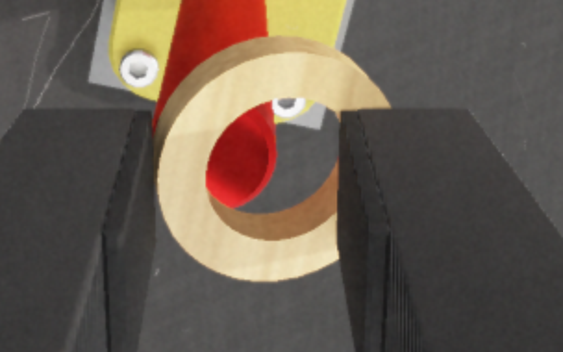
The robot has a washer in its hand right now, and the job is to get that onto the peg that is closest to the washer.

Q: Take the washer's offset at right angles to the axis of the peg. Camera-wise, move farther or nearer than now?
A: Farther

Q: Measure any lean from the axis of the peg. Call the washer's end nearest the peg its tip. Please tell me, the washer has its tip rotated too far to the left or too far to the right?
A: Too far to the left.

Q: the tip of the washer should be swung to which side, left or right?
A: right

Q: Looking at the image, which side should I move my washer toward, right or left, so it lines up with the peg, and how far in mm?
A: Left, 4.9 mm

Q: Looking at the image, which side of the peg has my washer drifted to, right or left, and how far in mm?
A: Right, 4.9 mm
